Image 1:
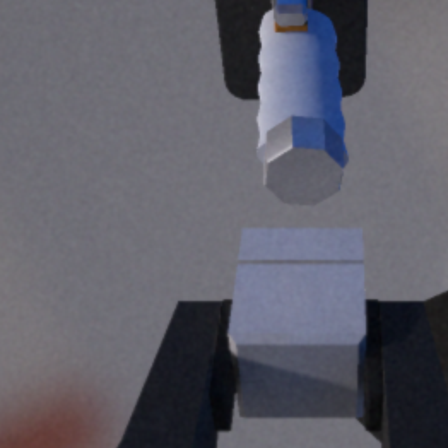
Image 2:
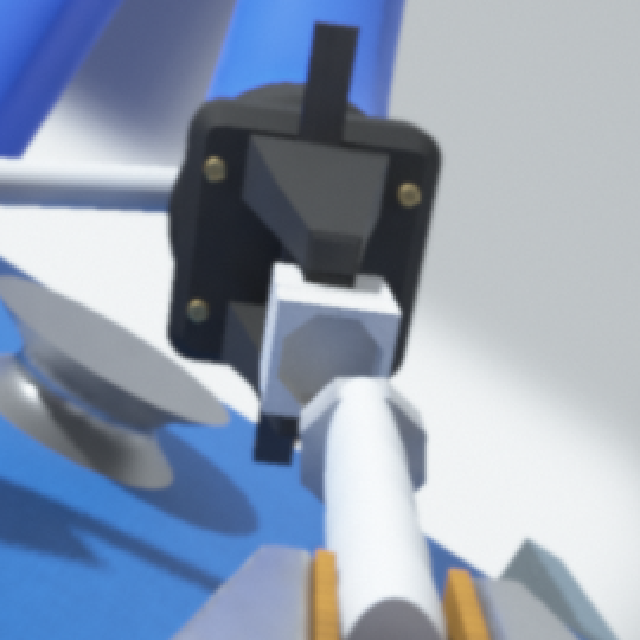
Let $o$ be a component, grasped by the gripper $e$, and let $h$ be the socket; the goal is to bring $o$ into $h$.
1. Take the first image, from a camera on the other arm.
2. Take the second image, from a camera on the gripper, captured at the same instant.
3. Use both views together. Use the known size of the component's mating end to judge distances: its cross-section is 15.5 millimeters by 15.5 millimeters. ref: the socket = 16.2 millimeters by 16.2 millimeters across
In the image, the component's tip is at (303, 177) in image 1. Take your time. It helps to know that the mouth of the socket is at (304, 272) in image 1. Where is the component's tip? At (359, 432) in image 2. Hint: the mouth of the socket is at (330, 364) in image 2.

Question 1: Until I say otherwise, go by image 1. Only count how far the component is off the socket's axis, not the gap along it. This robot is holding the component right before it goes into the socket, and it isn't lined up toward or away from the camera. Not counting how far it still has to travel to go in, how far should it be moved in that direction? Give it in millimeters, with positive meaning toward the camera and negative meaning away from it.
+1.6 mm
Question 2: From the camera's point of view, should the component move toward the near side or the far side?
Toward the near side.
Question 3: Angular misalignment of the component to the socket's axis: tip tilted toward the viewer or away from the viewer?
away
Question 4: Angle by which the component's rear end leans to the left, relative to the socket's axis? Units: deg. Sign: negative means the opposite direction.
+3
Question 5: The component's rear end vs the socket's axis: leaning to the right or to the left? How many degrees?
3 degrees left
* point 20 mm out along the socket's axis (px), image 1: (307, 199)
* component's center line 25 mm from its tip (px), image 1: (300, 102)
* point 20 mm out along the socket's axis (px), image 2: (341, 411)
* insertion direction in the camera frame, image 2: [-0.01, -0.31, 0.95]
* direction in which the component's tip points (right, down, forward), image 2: [0.06, -0.24, 0.97]
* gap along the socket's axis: 29.1 mm
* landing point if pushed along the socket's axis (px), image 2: (340, 359)
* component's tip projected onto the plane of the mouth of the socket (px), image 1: (298, 278)
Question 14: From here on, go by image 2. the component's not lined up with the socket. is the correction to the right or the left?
to the left
